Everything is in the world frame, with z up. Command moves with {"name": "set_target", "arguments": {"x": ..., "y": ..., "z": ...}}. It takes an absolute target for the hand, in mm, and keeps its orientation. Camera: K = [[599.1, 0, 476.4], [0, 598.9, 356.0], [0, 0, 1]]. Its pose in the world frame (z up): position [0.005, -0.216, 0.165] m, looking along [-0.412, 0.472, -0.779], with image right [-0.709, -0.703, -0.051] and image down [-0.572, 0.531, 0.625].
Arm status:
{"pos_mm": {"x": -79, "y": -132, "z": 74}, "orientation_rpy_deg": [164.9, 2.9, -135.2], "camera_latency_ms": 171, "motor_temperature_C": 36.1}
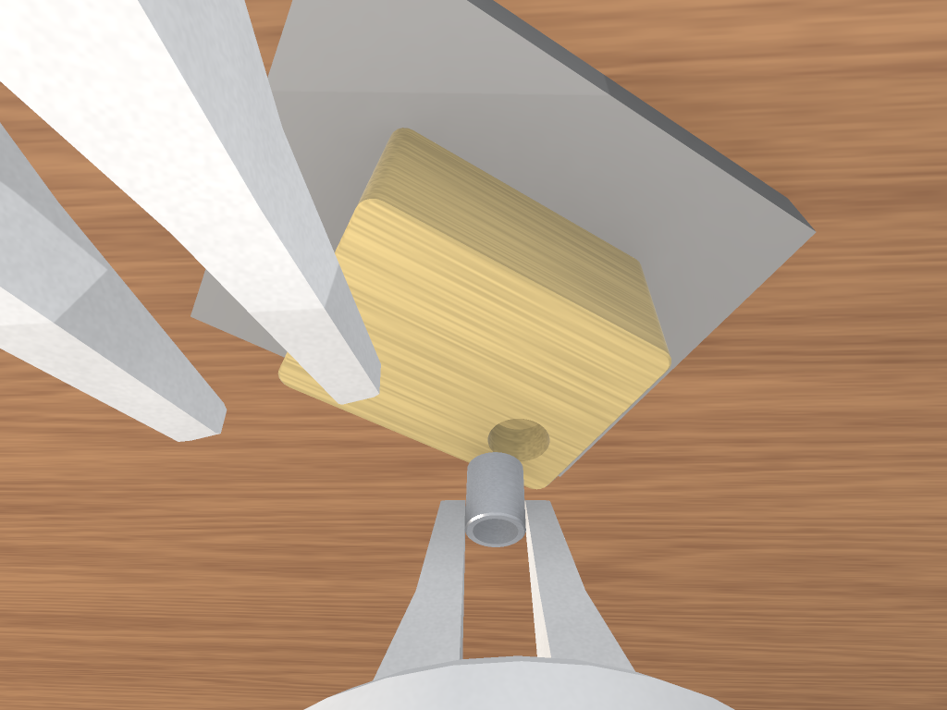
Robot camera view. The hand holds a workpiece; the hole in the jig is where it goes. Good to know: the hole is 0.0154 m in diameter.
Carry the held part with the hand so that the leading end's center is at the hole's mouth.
{"name": "set_target", "arguments": {"x": -76, "y": -143, "z": 72}}
